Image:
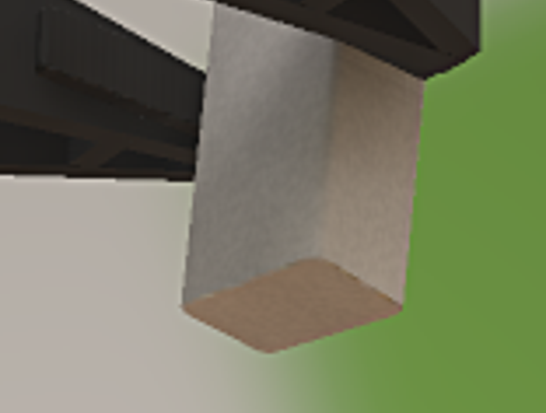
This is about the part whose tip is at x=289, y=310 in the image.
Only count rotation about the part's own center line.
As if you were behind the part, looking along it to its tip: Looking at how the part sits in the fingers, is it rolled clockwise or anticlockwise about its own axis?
Anticlockwise

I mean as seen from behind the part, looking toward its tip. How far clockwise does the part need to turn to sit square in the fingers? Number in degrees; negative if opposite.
7

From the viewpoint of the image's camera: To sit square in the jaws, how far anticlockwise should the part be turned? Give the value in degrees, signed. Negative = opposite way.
7

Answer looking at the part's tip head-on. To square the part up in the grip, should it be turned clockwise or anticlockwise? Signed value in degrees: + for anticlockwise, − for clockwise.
7
